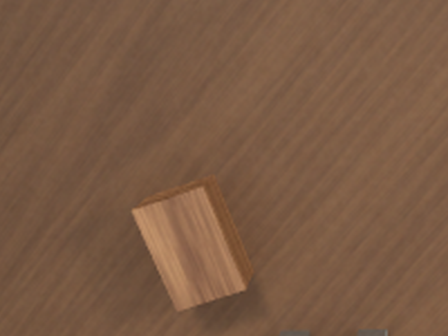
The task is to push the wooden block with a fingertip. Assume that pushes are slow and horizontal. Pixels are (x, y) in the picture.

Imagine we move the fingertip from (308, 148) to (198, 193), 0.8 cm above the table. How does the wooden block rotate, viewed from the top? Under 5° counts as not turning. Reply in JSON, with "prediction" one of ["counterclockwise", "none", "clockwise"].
{"prediction": "counterclockwise"}
